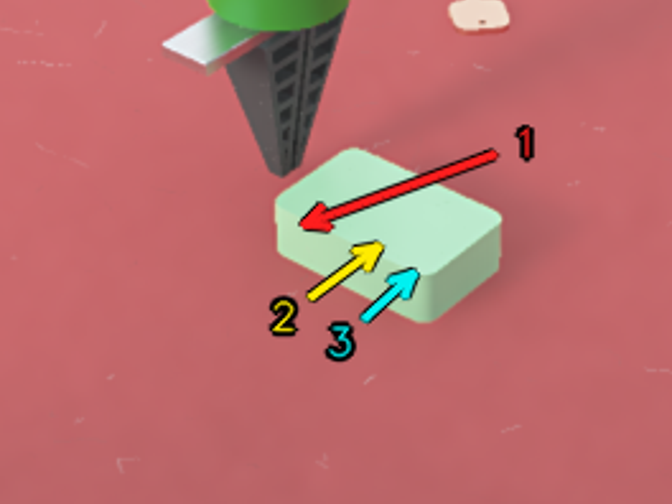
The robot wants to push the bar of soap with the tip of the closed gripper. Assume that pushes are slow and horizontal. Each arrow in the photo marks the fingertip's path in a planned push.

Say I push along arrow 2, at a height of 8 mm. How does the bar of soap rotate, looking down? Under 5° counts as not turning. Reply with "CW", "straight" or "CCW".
straight
